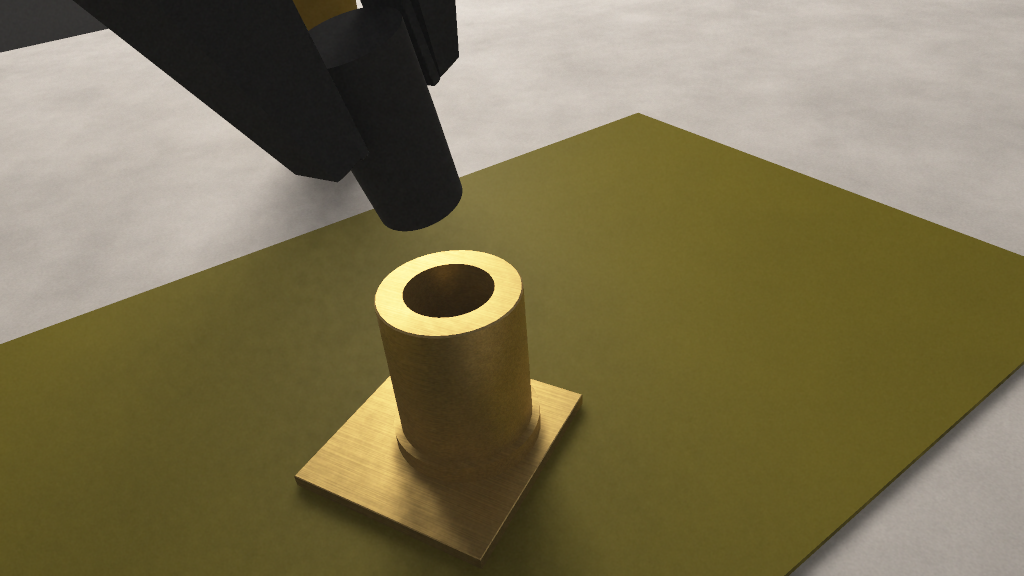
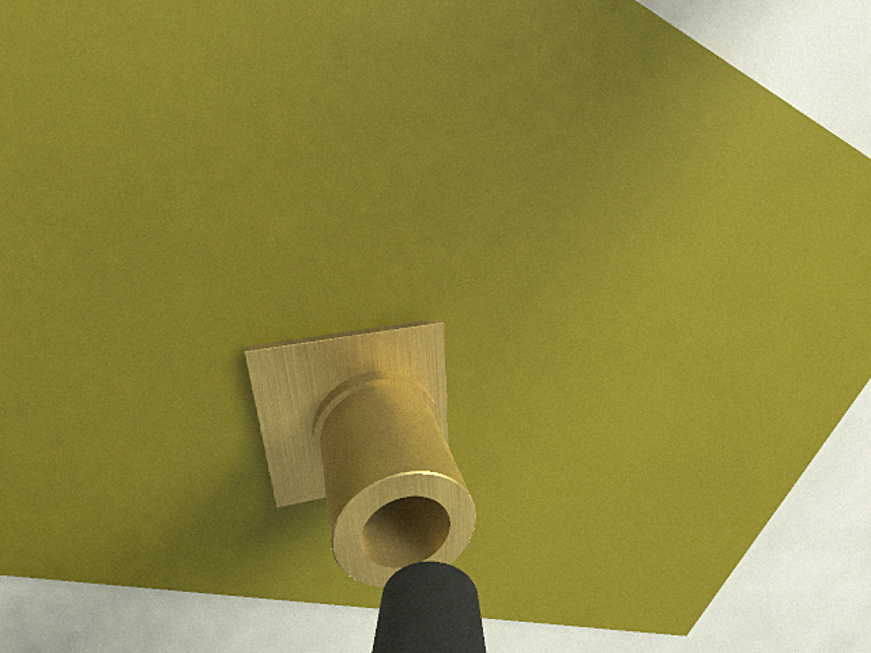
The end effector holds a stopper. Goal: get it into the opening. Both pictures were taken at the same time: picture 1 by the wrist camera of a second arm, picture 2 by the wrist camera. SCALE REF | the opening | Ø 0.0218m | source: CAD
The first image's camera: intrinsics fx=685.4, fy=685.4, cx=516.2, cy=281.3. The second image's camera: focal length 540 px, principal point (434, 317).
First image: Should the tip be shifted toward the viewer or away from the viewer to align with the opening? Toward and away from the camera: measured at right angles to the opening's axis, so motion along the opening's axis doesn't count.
Toward
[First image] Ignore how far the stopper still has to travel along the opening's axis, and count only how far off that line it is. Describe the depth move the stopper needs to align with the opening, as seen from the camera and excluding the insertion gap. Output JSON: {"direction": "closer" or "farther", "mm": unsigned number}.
{"direction": "closer", "mm": 2.8}
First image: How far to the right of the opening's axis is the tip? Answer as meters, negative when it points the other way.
-0.0031
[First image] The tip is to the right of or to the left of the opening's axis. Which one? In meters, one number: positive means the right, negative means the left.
-0.0031
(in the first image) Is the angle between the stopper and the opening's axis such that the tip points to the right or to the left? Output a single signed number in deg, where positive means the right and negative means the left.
13
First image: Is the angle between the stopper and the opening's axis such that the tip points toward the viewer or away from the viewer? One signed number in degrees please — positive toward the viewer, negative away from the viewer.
-9
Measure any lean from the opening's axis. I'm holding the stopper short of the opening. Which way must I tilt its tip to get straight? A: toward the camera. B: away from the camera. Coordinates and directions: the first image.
A
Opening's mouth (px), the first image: (448, 289)
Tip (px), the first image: (420, 201)
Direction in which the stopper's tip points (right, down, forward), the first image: [0.26, 0.67, 0.69]
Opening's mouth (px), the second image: (406, 533)
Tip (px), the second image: (430, 599)
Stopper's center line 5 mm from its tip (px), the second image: (429, 621)
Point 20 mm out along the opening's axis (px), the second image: (426, 604)
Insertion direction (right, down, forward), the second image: [-0.25, -0.38, 0.89]
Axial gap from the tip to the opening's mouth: 0.0224 m
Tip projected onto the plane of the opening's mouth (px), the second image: (406, 519)
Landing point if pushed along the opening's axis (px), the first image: (434, 284)
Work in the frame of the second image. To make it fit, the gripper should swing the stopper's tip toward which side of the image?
Left
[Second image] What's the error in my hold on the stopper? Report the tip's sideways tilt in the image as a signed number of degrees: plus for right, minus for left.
14°
